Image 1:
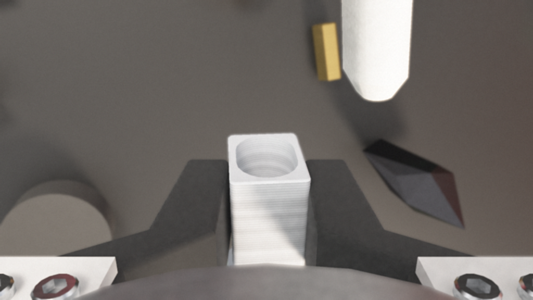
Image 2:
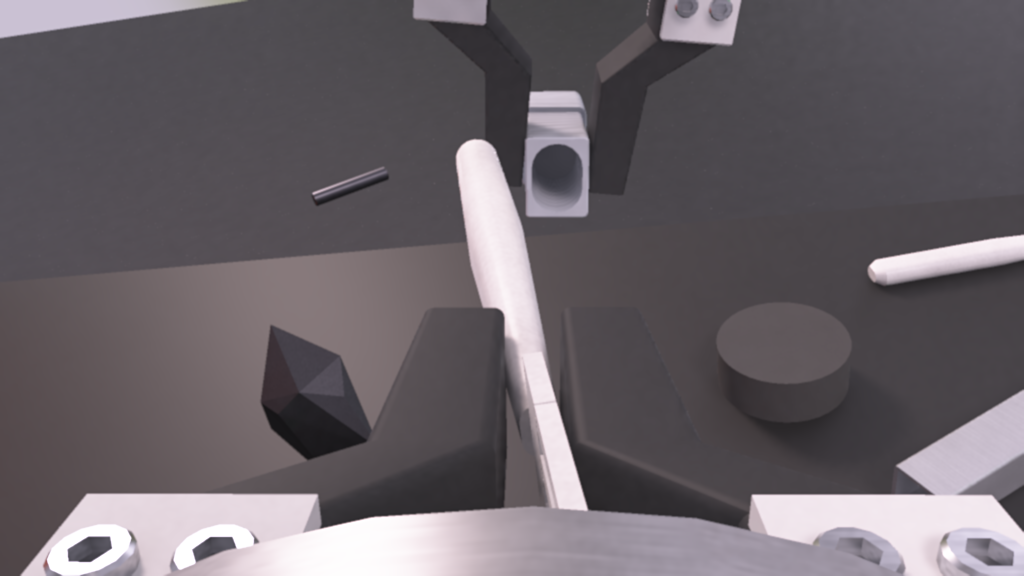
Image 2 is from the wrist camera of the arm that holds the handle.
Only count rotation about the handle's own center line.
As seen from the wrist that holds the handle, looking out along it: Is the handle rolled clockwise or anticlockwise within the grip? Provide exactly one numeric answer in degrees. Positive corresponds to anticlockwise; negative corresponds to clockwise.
6
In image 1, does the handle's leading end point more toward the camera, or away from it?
Away
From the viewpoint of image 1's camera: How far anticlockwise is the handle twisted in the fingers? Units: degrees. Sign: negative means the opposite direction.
6
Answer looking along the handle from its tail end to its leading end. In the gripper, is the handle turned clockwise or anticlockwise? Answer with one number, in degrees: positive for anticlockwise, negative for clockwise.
6
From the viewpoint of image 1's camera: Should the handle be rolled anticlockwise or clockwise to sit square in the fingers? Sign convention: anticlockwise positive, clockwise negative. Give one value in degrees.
-6
